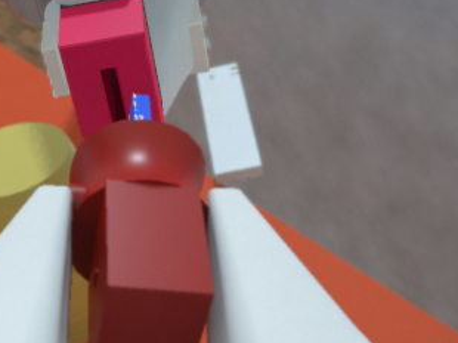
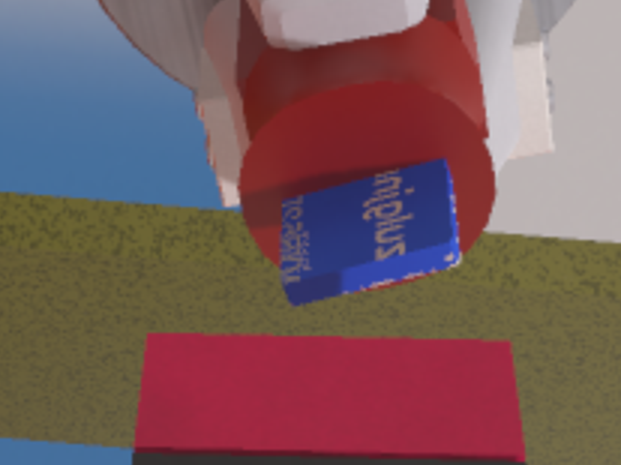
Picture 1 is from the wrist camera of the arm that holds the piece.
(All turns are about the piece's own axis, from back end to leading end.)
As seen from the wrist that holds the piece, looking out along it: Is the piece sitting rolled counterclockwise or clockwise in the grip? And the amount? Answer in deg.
7.2° clockwise
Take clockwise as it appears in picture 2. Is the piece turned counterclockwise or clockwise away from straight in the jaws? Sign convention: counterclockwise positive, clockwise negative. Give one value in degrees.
7.2
